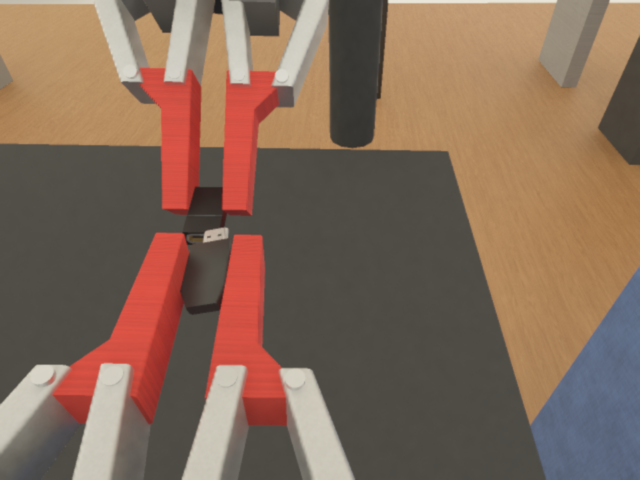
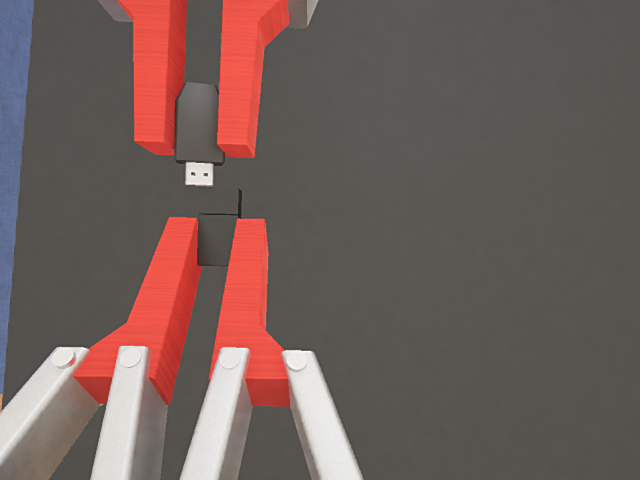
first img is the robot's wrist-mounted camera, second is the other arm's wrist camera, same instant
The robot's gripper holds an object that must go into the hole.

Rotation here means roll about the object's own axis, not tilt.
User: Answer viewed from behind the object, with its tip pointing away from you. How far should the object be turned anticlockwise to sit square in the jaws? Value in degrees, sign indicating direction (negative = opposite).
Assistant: -14
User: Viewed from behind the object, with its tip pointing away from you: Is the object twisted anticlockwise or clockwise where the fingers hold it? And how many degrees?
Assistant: anticlockwise, 14°
